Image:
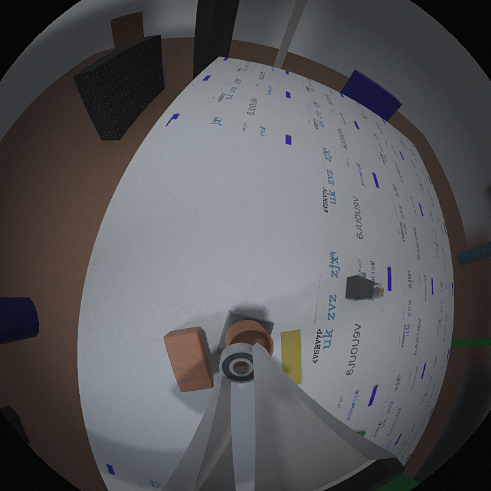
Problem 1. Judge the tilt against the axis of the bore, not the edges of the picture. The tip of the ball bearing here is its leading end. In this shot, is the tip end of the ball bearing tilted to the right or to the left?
It's tilted to the right.
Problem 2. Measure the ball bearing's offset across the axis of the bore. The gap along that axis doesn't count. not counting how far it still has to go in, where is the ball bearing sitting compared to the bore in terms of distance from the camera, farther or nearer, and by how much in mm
farther, 3 mm
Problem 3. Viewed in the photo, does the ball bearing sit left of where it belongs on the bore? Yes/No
Yes
